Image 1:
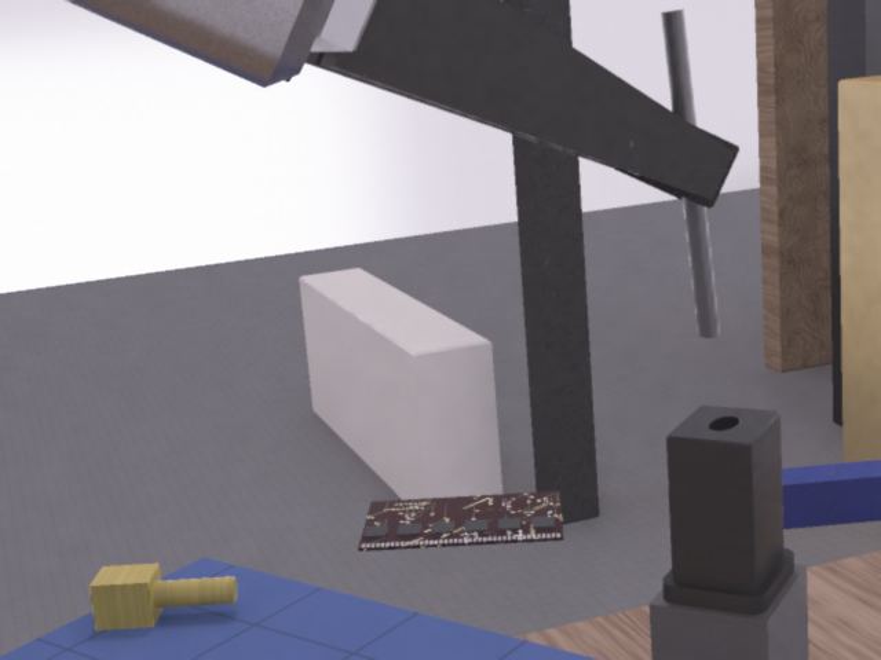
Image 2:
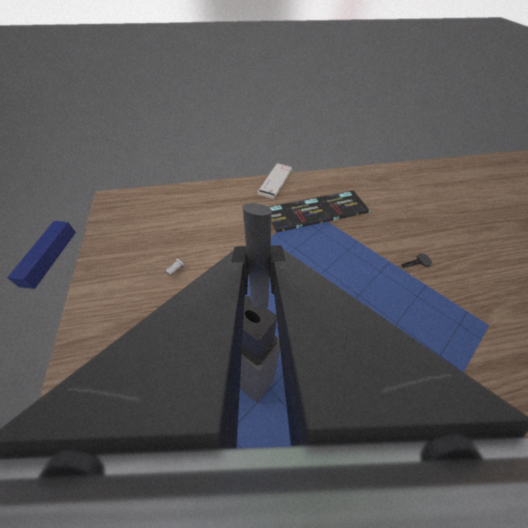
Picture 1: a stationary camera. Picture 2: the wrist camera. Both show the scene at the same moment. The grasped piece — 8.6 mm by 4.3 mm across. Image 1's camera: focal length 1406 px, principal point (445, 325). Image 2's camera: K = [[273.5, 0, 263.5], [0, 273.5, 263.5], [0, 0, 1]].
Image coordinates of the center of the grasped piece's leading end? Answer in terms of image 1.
(708, 332)

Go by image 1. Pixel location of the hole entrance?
(724, 423)

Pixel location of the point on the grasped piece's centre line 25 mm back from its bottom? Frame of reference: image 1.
(694, 207)

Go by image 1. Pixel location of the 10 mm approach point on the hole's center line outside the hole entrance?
(722, 375)

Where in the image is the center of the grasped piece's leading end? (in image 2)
(259, 304)

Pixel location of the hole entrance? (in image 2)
(252, 316)

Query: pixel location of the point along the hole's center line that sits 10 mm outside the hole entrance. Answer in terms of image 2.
(252, 307)

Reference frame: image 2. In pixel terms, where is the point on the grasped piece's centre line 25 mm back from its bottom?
(259, 276)

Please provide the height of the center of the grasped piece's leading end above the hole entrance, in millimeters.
20.2

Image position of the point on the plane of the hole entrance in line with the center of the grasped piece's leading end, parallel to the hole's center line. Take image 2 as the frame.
(259, 322)

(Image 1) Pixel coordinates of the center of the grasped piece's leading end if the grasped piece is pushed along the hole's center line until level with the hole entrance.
(712, 430)

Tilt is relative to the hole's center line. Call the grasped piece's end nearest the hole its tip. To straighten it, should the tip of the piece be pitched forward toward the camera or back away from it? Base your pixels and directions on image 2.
The tip should be pitched forward toward the camera.

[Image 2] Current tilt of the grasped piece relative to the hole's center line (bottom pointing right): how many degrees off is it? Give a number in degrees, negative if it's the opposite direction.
1

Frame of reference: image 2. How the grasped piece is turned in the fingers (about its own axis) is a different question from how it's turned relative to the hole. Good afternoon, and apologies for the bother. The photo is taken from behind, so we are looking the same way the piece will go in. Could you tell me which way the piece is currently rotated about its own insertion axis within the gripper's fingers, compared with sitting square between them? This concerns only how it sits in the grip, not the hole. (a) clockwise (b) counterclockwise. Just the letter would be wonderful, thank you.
a

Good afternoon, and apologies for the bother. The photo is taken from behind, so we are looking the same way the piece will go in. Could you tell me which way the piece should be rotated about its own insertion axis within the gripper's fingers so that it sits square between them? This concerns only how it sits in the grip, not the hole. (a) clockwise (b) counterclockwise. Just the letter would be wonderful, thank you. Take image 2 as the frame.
b

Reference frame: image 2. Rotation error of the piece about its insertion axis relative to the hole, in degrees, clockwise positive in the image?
-23

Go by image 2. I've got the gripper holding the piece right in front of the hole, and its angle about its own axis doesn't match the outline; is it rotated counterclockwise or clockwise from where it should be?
It's rotated 23° counterclockwise from where it should be.

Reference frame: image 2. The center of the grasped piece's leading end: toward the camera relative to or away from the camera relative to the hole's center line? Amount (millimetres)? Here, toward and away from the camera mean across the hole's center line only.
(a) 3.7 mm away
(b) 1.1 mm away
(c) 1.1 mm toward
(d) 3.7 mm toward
d

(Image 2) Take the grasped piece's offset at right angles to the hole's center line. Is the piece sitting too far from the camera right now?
No
